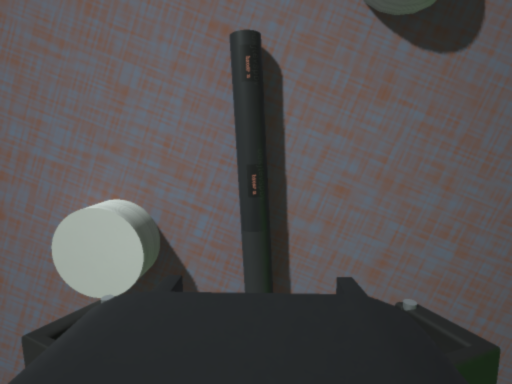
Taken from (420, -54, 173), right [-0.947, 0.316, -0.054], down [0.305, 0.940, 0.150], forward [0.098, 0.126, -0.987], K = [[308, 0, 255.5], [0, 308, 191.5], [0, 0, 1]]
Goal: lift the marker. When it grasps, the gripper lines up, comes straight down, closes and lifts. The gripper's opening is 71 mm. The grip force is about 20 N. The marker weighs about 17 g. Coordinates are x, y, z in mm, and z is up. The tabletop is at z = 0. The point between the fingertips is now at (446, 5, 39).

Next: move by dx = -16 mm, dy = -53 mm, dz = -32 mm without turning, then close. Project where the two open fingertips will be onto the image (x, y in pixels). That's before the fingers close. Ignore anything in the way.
(193, 161) and (325, 160)

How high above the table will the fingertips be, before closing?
7 mm

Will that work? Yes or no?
Yes

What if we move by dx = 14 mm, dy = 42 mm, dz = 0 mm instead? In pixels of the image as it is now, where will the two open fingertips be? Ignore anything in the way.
(186, 370) and (333, 374)

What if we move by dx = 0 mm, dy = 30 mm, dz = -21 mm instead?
(212, 317) and (344, 320)

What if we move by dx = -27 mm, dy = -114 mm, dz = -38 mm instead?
(175, 46) and (309, 41)
